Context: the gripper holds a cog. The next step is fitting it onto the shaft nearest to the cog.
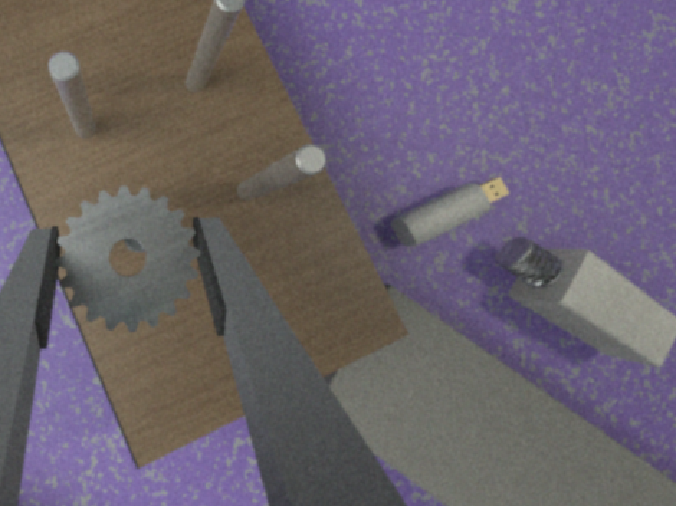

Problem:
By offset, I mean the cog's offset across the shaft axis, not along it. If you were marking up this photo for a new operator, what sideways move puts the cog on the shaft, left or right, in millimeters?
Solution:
Right, 2.5 mm
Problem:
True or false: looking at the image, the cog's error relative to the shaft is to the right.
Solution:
False
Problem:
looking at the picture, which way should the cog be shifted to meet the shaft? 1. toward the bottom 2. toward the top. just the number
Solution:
2
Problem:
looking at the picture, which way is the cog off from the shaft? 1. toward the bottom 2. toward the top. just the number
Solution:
1
